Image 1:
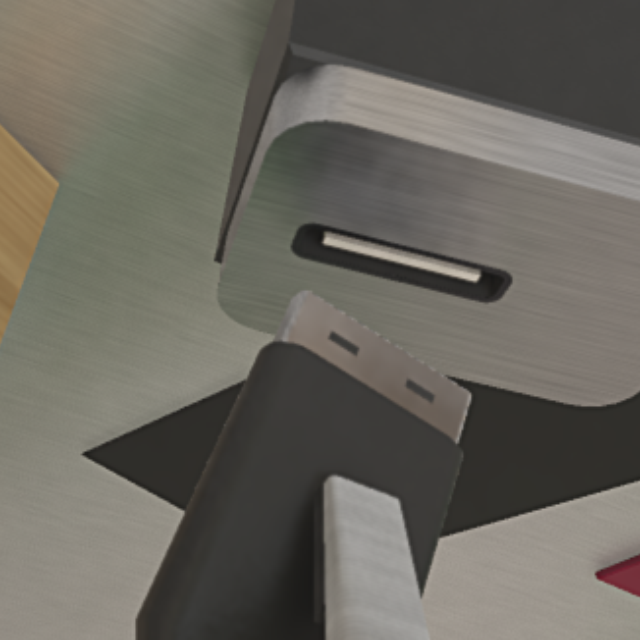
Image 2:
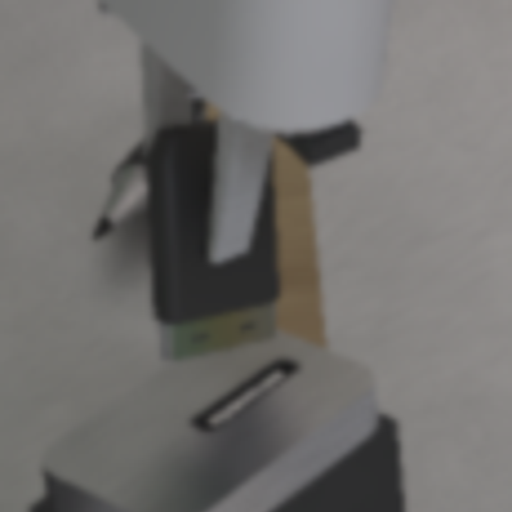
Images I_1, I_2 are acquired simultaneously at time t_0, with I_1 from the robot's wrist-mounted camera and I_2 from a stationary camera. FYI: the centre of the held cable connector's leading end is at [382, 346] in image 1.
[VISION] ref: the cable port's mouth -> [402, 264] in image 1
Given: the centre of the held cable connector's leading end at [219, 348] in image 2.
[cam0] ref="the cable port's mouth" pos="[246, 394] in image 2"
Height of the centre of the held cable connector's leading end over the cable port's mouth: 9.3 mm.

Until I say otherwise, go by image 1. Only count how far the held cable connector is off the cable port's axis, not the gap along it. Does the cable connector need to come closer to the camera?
Yes.

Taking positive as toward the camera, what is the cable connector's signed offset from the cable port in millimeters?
-6.7 mm

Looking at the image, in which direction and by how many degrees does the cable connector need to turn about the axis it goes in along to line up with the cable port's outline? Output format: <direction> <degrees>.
counterclockwise 14

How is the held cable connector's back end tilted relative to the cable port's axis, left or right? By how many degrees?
17° left

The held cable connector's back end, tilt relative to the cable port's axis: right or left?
Left

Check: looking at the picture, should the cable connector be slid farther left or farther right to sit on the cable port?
Farther right

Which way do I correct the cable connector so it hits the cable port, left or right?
right

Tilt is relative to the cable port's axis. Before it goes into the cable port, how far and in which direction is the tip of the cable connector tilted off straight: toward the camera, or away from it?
5° toward the camera

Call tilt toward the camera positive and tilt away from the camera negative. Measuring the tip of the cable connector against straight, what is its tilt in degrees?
+5°
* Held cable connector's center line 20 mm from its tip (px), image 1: [333, 479]
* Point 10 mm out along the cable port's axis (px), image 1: [401, 322]
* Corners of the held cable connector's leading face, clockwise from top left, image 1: [290, 298], [305, 287], [475, 394], [455, 402]
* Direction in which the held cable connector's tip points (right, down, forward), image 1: [0.36, -0.73, 0.58]
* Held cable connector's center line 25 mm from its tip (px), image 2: [213, 237]
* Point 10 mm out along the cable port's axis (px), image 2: [241, 355]
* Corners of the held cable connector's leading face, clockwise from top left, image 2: [158, 359], [267, 333], [279, 337], [169, 363]
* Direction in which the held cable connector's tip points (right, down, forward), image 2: [0.05, 1.00, 0.03]
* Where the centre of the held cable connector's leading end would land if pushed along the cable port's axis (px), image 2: [223, 383]
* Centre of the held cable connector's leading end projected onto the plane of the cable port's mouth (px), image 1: [384, 293]
